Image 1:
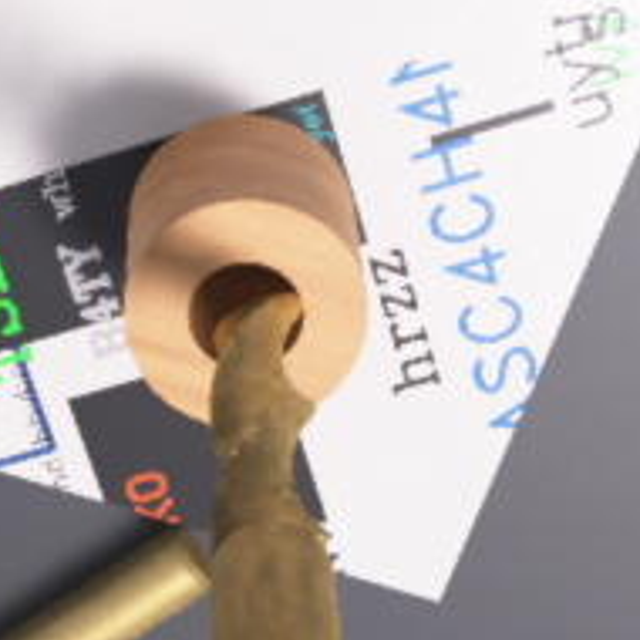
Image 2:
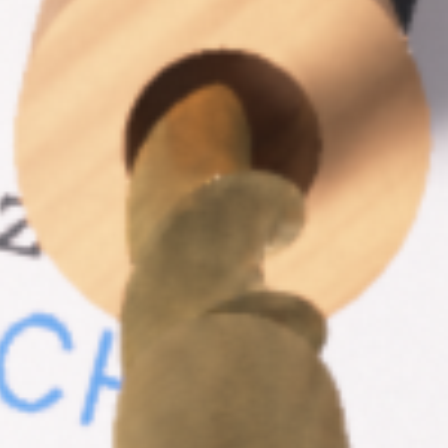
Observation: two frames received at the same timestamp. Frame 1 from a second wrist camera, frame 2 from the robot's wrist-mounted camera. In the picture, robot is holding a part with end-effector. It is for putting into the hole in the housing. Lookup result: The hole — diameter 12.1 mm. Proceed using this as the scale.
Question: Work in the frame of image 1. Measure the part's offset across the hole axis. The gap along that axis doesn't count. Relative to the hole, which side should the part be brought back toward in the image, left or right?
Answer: Left

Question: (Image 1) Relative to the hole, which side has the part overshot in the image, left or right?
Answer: Right

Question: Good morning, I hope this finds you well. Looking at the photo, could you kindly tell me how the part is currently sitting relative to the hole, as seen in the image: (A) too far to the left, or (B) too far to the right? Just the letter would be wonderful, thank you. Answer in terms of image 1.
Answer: B
